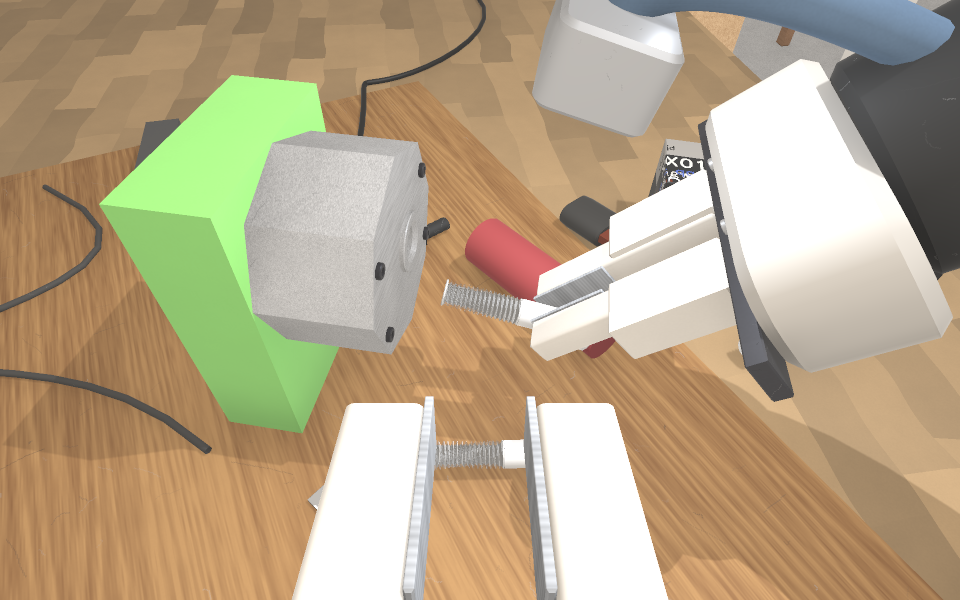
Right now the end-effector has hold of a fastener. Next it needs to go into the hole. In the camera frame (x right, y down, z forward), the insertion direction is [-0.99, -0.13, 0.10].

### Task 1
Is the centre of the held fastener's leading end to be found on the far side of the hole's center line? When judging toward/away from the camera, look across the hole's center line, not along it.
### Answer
Yes
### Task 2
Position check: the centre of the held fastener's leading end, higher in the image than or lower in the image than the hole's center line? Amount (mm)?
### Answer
Lower, 18.7 mm
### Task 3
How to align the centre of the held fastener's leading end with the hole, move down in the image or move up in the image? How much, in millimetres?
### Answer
Up, 18.7 mm
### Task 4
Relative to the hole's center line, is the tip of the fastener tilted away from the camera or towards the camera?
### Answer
Towards
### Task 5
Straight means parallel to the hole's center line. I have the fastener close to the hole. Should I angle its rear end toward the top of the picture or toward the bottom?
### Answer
Top
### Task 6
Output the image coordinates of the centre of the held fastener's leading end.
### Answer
(443, 292)
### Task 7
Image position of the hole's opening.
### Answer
(412, 241)
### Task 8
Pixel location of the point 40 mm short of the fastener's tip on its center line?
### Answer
(534, 315)
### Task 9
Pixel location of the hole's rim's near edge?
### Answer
(408, 240)
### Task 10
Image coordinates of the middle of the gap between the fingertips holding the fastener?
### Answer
(540, 317)
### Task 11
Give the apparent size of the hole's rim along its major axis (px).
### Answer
33 px
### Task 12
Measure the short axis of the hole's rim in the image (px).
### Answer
8 px
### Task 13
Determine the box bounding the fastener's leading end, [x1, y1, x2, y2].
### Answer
[440, 279, 447, 305]
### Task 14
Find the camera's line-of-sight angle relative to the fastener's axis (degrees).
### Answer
90°
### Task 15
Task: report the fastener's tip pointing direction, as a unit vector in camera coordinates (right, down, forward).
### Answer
[-0.97, -0.25, -0.06]
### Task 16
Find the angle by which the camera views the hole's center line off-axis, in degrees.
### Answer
77°
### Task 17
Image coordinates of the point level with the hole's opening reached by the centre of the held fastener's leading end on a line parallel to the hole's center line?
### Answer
(416, 288)
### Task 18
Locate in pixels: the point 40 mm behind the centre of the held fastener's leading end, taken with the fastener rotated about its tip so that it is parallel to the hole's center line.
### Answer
(537, 304)
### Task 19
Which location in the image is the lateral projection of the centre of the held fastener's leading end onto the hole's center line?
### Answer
(441, 245)
